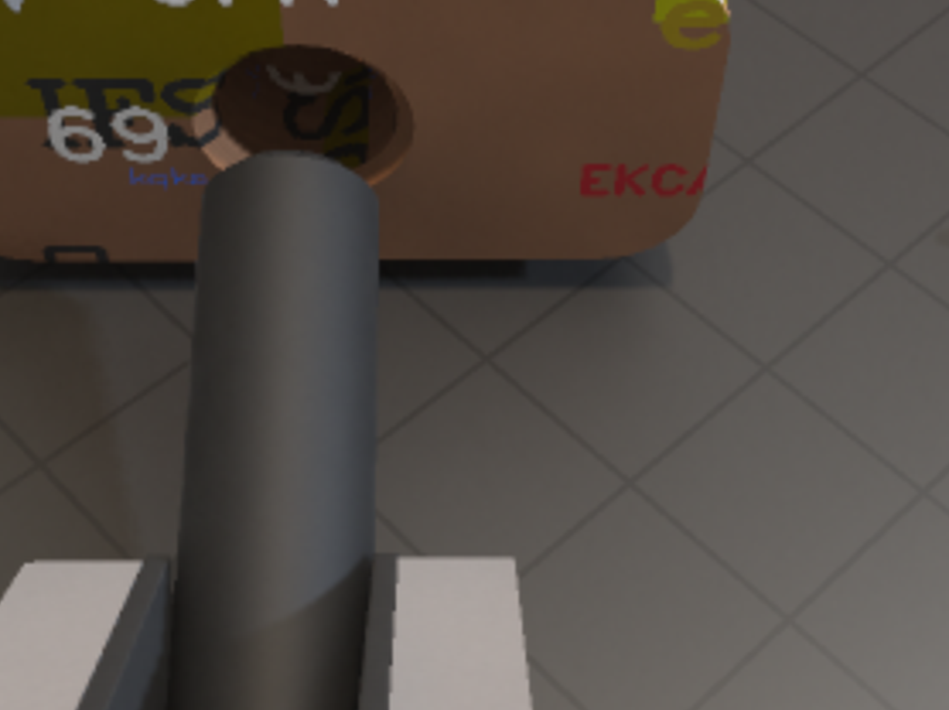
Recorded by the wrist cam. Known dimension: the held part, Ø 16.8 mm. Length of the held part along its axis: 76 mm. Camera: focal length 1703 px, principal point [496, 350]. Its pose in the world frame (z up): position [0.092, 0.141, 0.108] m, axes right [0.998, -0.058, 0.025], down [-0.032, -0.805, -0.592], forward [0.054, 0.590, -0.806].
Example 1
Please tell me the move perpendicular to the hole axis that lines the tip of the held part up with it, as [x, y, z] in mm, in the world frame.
[1.2, 0.0, 3.6]
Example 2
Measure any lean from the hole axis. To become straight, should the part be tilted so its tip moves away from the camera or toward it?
It should be tilted so its tip moves away from the camera.
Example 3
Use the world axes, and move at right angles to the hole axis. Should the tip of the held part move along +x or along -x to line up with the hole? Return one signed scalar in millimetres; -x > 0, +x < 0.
-1
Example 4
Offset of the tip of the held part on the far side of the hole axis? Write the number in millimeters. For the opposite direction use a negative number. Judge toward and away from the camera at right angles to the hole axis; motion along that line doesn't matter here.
4
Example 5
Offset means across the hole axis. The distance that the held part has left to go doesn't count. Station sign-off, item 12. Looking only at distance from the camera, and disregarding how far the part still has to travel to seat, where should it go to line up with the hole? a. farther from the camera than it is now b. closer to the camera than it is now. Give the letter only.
b
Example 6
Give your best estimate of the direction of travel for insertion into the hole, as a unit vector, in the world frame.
[0.03, 1.00, 0.00]
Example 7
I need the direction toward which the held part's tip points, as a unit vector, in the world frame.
[0.03, 0.99, 0.14]
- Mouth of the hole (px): [304, 125]
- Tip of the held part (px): [291, 188]
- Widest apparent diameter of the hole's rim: 188 px
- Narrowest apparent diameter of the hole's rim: 130 px
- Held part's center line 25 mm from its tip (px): [282, 424]
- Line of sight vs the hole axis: 46.4°
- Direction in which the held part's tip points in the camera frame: [-0.02, -0.88, 0.47]
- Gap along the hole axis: 5 mm
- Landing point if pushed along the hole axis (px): [293, 151]
